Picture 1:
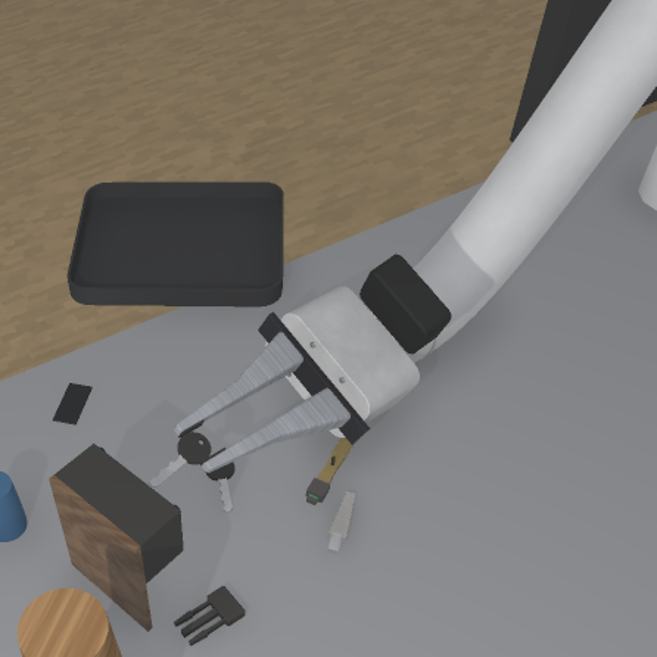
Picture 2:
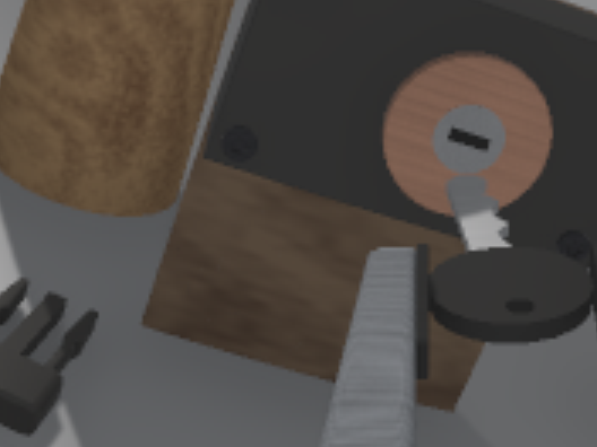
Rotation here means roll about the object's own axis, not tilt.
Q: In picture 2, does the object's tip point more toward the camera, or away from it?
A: away
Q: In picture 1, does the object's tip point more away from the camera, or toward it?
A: toward
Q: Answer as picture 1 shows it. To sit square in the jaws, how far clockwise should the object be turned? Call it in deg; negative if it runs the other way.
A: -1
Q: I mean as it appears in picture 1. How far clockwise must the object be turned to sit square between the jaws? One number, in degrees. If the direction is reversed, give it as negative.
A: -1
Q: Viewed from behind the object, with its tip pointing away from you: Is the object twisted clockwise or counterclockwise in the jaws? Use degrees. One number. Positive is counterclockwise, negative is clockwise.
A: 1
